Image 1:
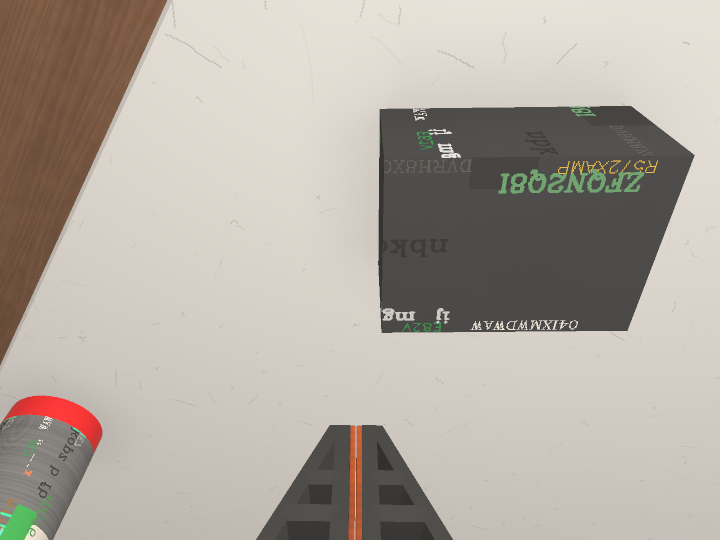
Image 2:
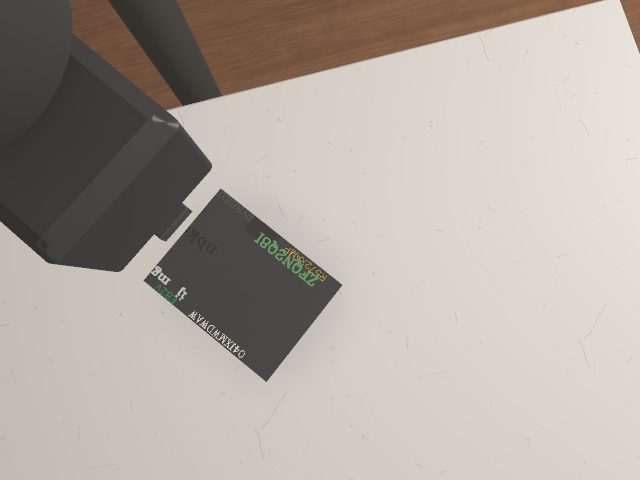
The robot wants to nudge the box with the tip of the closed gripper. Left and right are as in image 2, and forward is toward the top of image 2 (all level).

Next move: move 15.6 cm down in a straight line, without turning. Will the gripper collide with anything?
Yes
